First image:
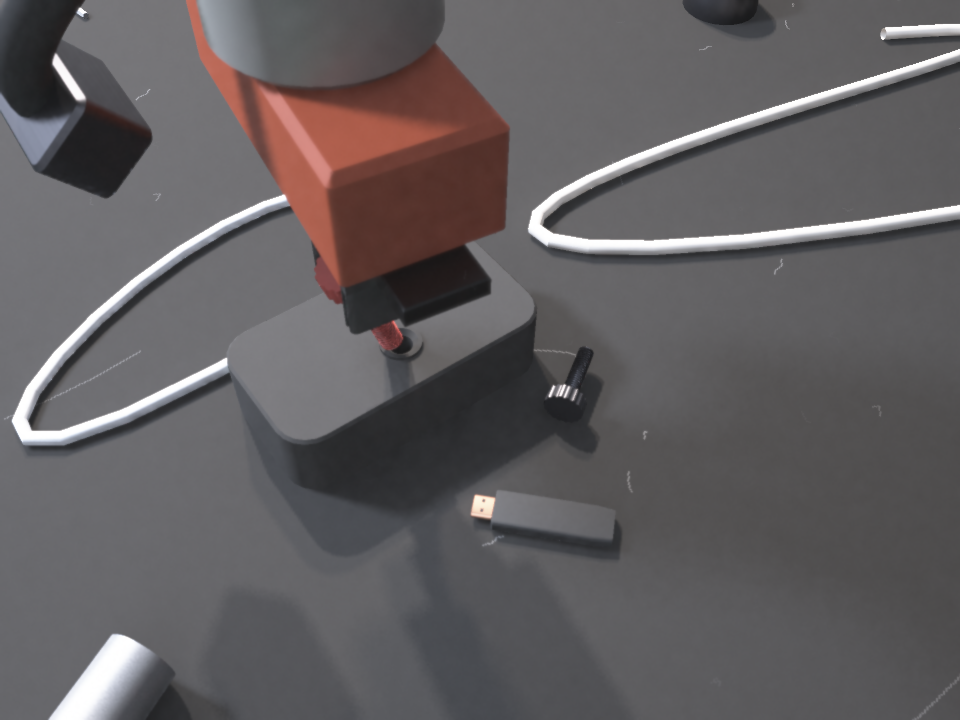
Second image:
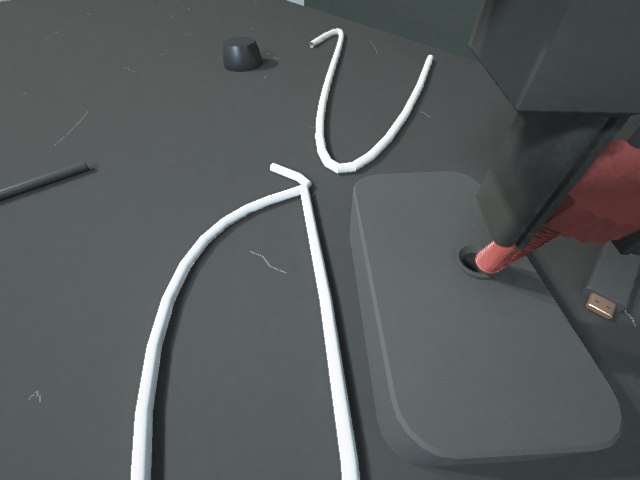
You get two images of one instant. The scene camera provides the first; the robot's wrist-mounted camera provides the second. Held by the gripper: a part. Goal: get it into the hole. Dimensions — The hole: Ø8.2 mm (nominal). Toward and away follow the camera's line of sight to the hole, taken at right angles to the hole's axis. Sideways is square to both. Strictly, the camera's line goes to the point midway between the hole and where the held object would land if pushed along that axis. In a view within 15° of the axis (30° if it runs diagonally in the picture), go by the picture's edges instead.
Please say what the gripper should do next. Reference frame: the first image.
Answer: Swing the part's top 15° to the right and 7° away from the viewer, pivoting on its bottom. Shift the part 3.0 mm to the right and 2.2 mm away from the viewer. Then push it straight in.
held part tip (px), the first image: (391, 340)
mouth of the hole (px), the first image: (400, 341)
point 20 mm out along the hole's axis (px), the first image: (397, 301)
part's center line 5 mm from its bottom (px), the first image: (386, 332)
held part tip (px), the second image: (488, 261)
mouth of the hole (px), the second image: (477, 259)
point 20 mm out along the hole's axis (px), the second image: (505, 215)
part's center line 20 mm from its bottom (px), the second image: (527, 234)
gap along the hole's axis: 3.4 mm
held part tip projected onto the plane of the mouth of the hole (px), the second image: (483, 268)
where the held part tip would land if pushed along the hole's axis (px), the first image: (392, 347)
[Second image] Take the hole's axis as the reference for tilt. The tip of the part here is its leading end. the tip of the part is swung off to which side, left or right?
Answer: left
